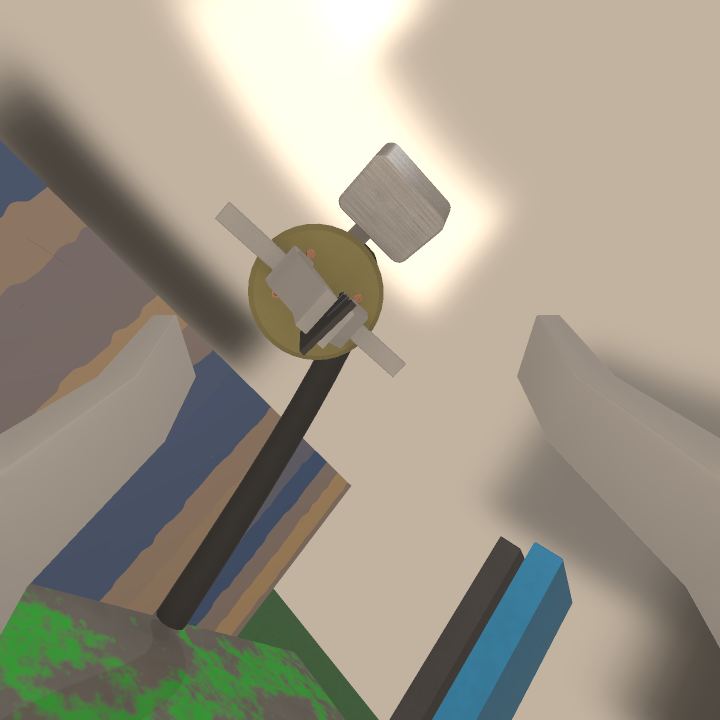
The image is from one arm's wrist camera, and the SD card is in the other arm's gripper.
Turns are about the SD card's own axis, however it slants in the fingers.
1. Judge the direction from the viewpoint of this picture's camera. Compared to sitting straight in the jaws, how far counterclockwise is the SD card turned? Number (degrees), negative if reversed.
-4
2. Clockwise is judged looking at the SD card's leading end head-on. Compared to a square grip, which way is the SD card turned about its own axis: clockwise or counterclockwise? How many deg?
4 deg clockwise
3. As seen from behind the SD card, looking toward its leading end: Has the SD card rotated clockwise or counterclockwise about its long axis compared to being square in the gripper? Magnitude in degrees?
4 deg counterclockwise
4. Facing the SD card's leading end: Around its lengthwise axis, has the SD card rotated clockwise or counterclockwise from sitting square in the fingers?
Clockwise
